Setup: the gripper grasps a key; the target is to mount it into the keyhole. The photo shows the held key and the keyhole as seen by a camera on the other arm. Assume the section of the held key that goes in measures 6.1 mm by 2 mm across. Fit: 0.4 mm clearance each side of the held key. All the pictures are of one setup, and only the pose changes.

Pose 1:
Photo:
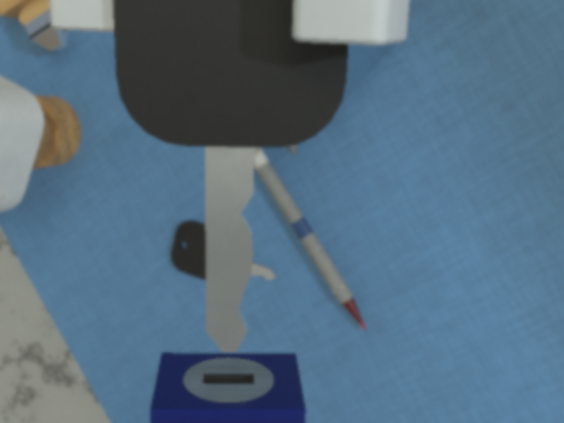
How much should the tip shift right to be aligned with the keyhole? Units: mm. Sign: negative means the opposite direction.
-0.1
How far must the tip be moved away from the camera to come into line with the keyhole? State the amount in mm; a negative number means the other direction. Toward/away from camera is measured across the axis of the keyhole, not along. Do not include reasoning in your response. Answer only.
-0.1
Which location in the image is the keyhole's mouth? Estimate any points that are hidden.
(228, 379)
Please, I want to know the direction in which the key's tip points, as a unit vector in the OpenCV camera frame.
[-0.02, 0.94, 0.34]

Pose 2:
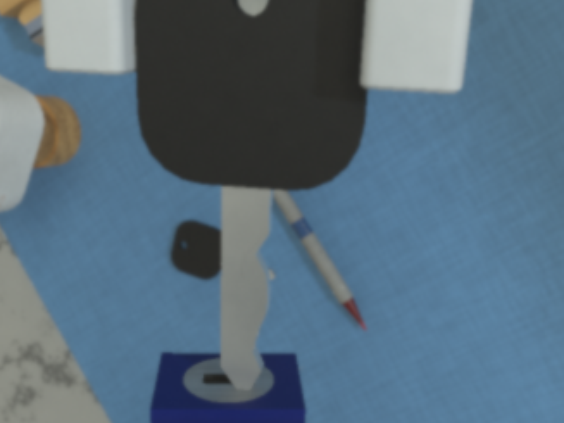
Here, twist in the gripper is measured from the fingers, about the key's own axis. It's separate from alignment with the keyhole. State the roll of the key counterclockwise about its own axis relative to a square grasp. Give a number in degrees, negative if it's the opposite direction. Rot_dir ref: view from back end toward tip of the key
5
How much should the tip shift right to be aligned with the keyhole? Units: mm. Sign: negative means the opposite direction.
-2.1
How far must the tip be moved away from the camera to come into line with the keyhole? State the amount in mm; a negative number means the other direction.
2.1
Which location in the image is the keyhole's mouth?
(228, 379)
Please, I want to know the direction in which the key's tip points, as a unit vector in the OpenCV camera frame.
[-0.02, 0.94, 0.34]

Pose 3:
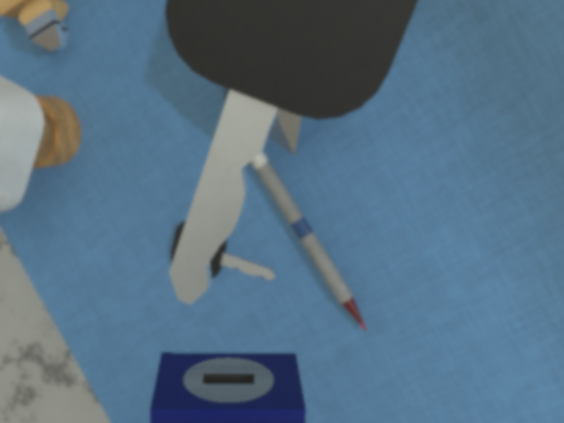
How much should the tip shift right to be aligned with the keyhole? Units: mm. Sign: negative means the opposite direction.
5.5
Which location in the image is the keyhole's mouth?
(228, 379)
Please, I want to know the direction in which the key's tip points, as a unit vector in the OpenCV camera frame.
[-0.33, 0.88, 0.34]

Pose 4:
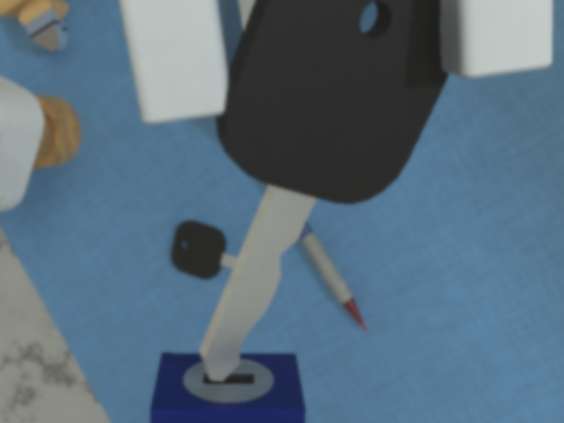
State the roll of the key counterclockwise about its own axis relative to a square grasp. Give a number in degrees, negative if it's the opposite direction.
25
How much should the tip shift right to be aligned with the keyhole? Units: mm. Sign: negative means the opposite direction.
2.0
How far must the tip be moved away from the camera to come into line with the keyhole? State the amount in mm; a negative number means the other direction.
1.7
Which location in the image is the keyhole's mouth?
(228, 379)
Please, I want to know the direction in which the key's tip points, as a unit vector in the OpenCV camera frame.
[-0.38, 0.88, 0.30]

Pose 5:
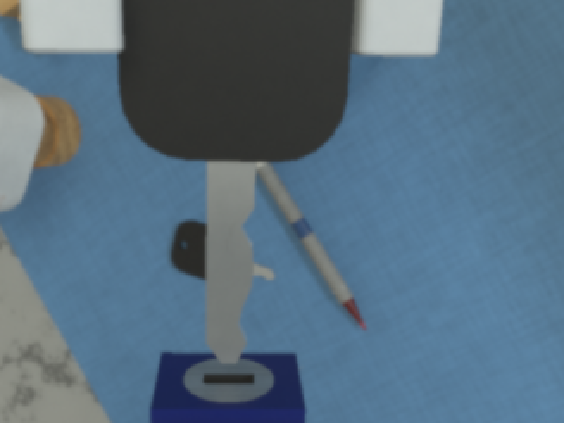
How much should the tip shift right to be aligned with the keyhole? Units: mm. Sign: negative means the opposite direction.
0.0
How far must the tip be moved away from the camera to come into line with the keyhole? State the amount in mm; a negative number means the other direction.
-0.1
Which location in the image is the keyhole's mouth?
(228, 379)
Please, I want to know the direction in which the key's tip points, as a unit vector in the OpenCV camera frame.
[-0.03, 0.94, 0.34]

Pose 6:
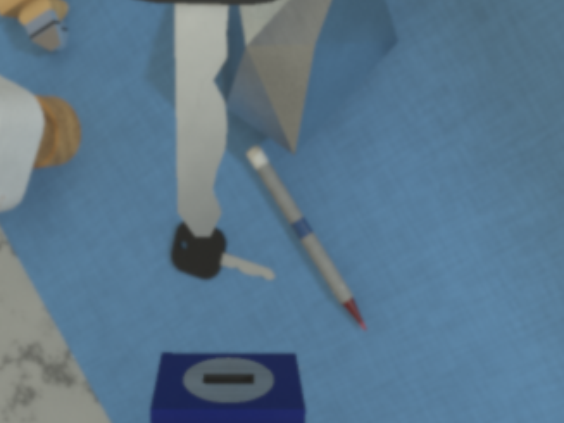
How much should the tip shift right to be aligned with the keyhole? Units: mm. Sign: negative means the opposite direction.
3.4
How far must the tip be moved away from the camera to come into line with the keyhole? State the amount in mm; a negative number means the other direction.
-0.6
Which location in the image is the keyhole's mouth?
(228, 379)
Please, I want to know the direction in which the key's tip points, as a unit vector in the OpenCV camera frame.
[-0.02, 0.94, 0.34]

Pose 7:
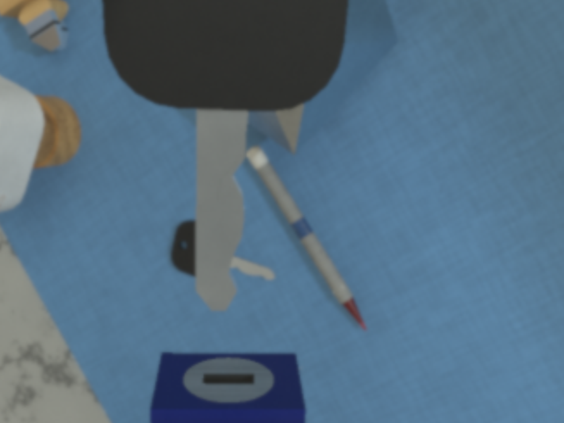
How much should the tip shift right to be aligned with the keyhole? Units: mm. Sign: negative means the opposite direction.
1.4
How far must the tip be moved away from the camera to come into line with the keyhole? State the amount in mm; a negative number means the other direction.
-2.7
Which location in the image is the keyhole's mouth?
(228, 379)
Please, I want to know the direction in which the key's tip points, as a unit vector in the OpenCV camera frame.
[-0.05, 0.89, 0.46]

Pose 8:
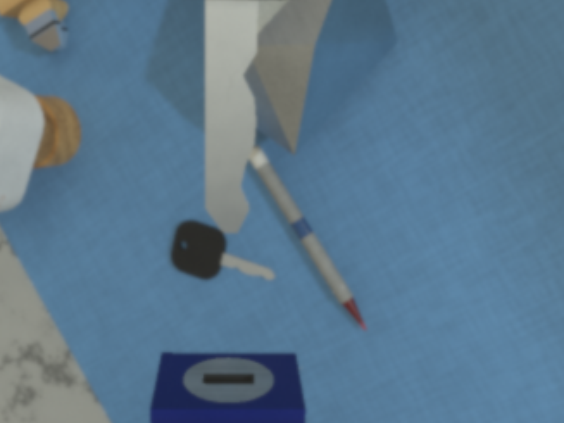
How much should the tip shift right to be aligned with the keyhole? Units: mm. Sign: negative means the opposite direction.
0.0
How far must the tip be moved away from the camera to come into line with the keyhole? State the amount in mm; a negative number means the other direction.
0.0
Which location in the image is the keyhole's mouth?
(228, 379)
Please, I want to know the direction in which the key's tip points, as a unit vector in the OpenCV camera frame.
[-0.02, 0.94, 0.34]
